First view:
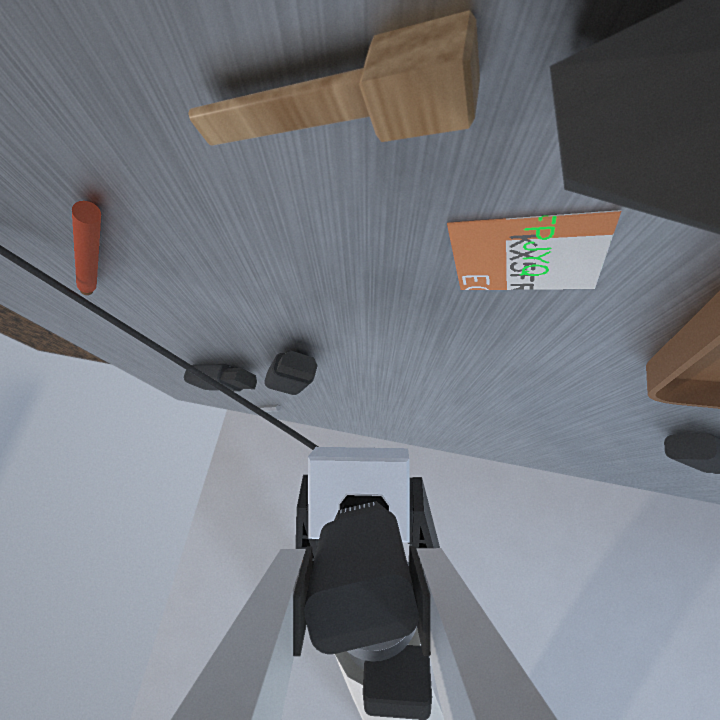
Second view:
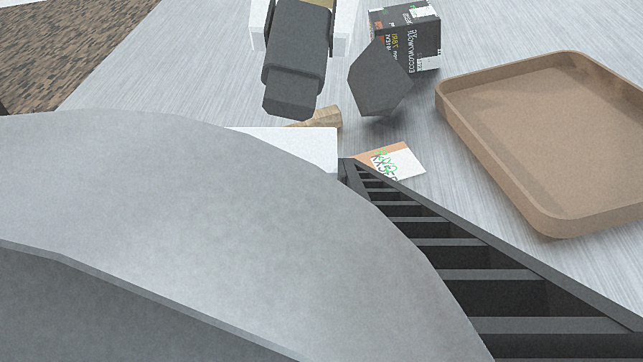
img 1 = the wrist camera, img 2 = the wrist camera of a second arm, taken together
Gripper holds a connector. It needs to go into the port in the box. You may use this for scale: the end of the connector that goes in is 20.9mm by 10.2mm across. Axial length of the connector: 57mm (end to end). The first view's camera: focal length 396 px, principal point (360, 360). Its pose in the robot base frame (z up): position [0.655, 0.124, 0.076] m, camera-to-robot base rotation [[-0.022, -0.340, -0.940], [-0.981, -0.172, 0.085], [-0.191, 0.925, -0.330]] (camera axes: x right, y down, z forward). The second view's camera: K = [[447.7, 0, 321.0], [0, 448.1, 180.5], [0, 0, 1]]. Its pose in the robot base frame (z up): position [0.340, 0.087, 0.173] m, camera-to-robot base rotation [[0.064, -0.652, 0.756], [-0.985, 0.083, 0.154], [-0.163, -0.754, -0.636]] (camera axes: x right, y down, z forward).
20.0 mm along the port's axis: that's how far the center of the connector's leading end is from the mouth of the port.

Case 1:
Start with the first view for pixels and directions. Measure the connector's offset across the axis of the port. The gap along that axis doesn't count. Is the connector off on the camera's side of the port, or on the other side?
the camera's side
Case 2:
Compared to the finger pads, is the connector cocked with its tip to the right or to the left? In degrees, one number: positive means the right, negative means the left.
0
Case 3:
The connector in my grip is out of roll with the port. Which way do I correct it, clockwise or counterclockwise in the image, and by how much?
Clockwise, by 13°.
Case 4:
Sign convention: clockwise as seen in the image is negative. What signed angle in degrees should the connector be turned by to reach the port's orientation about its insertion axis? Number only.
-13
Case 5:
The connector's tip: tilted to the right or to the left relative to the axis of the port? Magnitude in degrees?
Left, 5 degrees
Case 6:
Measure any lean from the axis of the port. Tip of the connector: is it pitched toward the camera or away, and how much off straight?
Away, 2°
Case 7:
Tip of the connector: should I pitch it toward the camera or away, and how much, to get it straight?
Toward, 2°
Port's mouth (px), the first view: (364, 507)
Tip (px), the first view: (360, 518)
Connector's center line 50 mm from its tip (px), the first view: (361, 597)
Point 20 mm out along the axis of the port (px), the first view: (359, 528)
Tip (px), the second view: (287, 111)
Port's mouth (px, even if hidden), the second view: (284, 148)
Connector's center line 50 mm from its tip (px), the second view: (301, 25)
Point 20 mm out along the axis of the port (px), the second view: (286, 105)
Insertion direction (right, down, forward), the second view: [0.00, 0.88, -0.47]
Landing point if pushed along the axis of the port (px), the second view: (285, 153)
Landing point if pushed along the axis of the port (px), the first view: (364, 499)
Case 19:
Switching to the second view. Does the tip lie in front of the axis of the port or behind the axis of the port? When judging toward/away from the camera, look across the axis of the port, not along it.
Behind
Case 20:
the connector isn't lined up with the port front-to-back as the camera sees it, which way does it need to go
forward, toward the camera
